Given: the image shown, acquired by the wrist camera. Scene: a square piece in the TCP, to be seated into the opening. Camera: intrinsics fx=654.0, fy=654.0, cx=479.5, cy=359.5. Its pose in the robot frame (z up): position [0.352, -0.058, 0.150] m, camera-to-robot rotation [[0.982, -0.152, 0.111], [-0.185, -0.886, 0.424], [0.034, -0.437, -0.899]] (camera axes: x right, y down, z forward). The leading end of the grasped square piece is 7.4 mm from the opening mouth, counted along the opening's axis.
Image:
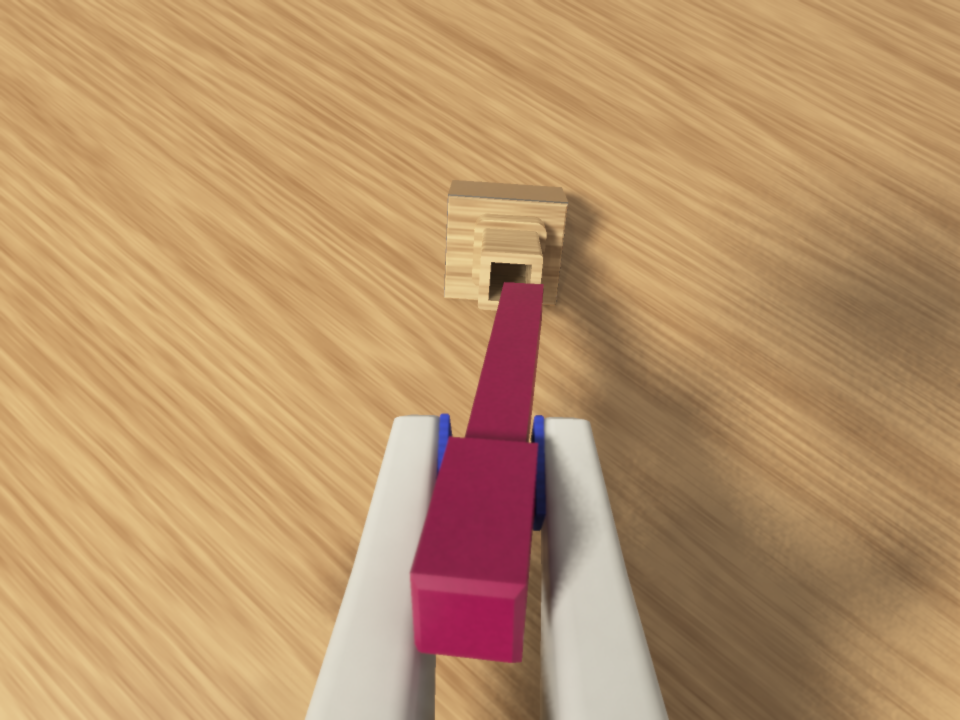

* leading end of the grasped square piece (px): (523, 301)
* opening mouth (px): (509, 282)
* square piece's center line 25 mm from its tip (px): (513, 358)
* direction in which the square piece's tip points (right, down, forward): [0.13, -0.48, 0.87]
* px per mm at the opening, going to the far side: 4.3
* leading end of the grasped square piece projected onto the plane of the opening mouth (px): (521, 289)
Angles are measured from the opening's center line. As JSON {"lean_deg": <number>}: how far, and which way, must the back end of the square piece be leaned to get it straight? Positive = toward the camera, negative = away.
{"lean_deg": 2}
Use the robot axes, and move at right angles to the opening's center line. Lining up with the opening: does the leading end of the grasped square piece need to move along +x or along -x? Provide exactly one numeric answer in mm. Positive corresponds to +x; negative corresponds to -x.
-3
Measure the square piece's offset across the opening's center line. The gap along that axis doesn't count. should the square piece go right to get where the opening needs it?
no
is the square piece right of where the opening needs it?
yes
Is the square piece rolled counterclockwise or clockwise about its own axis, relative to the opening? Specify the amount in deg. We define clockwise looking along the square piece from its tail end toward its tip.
3 degrees counterclockwise
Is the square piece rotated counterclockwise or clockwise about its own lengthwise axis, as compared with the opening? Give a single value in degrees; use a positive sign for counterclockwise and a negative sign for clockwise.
3
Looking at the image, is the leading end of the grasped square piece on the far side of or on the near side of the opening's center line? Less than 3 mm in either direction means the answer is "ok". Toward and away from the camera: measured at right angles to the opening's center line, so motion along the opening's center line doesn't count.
ok
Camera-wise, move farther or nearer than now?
Nearer
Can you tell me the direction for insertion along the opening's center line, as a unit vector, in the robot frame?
[0.19, 0.77, -0.61]
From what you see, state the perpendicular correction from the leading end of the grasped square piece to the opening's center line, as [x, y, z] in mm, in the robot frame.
[-2.5, 1.4, 1.0]
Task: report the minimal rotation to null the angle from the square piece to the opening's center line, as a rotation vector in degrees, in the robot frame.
[-2, 4, 5]
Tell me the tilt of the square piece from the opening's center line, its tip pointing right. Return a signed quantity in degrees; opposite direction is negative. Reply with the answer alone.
6
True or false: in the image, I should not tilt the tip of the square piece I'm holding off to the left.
False
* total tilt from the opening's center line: 6 degrees
